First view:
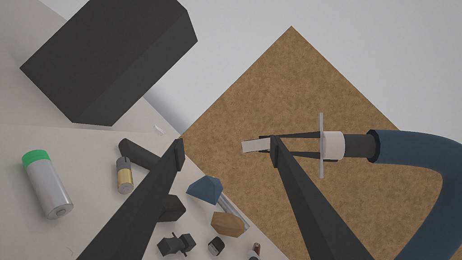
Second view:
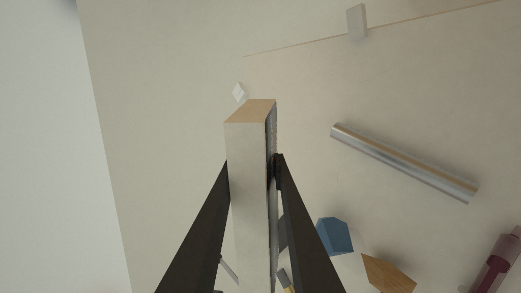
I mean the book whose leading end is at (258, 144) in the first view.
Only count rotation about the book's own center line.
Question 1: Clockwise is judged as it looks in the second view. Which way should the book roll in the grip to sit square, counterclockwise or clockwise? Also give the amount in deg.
Counterclockwise, 9 degrees
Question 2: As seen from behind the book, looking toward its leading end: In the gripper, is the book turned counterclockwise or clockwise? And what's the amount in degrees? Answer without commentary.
Clockwise, 9 degrees
